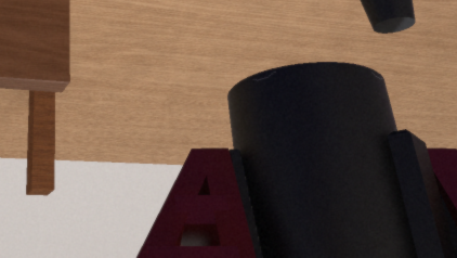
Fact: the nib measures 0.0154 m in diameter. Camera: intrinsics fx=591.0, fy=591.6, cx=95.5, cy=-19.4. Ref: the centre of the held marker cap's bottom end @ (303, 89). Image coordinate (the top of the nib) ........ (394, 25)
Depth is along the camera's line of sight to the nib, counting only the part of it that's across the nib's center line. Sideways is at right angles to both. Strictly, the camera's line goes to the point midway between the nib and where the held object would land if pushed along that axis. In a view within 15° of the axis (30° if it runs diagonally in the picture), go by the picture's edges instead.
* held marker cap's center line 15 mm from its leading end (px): (324, 206)
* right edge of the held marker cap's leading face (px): (383, 78)
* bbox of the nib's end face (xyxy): [373, 17, 415, 33]
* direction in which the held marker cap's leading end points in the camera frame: [0.00, -0.86, 0.51]
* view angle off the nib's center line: 69 degrees

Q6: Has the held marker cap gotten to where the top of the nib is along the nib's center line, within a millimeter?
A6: no
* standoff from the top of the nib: 3.2 mm
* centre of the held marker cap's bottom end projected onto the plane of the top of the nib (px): (298, 67)

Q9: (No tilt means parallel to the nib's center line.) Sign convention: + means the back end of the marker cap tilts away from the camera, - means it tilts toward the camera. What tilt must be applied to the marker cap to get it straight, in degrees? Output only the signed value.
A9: +2

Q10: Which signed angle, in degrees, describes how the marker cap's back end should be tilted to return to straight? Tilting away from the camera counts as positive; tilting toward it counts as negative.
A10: +2°

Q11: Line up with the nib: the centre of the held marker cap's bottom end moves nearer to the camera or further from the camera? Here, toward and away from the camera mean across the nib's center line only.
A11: nearer

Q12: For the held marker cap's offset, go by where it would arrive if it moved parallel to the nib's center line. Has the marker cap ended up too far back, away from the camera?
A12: Yes
